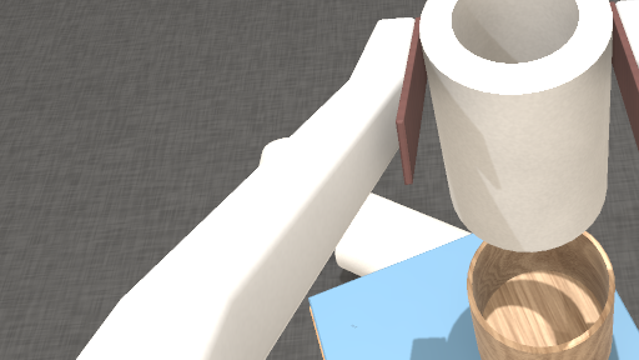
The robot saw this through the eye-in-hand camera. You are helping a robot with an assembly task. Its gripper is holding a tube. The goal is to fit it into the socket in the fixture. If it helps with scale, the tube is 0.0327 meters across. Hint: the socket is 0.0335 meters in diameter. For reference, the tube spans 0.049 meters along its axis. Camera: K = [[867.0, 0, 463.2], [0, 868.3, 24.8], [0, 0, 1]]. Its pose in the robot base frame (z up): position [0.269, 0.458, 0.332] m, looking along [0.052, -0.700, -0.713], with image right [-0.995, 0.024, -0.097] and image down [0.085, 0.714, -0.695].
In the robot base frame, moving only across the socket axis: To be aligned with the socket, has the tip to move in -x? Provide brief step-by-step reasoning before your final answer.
Move right ≈ 1.2 mm, along [-1.00, 0.02, 0.00]
Move away from the camera ≈ 0.2 mm, along [-0.02, -1.00, 0.00]
x: 1.2 × -1.0 + 0.2 × -0.02 = -1.2 mm
Final answer: Yes
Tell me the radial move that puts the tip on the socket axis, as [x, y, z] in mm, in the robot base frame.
[-1.2, -0.2, 0.0]
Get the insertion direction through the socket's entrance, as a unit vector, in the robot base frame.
[0.00, 0.00, -1.00]
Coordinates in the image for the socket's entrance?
(540, 280)
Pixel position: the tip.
(527, 181)
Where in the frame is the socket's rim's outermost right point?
(608, 276)
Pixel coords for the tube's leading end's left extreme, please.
(450, 186)
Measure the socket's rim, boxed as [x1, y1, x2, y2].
[472, 220, 609, 346]
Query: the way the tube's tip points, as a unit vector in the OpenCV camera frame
[0.10, 0.69, 0.71]
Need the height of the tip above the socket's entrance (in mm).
42.8
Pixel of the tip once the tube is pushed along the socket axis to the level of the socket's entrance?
(535, 281)
